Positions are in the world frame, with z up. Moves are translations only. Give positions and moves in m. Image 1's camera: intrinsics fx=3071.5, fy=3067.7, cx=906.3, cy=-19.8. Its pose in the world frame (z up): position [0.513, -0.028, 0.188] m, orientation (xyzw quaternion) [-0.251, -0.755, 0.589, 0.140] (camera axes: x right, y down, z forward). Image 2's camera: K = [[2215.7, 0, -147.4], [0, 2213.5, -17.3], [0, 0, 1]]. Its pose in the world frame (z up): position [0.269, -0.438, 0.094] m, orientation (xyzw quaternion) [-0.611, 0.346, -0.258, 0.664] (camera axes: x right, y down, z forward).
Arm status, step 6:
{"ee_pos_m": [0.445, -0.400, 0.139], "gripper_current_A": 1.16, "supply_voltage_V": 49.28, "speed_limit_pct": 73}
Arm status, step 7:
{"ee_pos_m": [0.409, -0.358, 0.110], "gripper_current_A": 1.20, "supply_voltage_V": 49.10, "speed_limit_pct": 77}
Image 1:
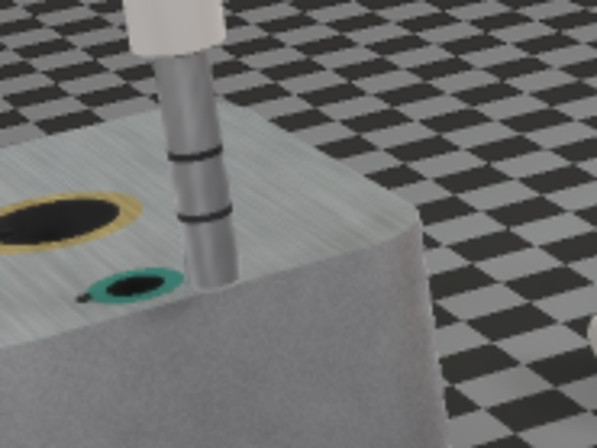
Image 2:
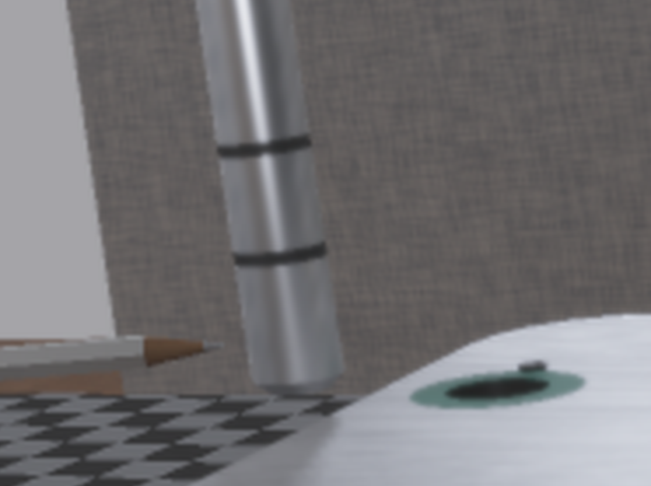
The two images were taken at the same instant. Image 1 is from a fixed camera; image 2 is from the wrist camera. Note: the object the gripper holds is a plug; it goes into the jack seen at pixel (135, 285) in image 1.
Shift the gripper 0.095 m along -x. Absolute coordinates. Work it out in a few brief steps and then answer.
Now at [0.409, -0.358, 0.110]
Move by [-0.095, 0.000, 0.000]
x: 0.409 - 0.095 = 0.314
y: -0.358 + 0.000 = -0.358
z: 0.110 + 0.000 = 0.110
=> [0.314, -0.358, 0.110]
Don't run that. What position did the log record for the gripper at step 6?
[0.445, -0.400, 0.139]
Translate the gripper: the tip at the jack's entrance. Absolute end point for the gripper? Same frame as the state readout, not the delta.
[0.415, -0.370, 0.108]
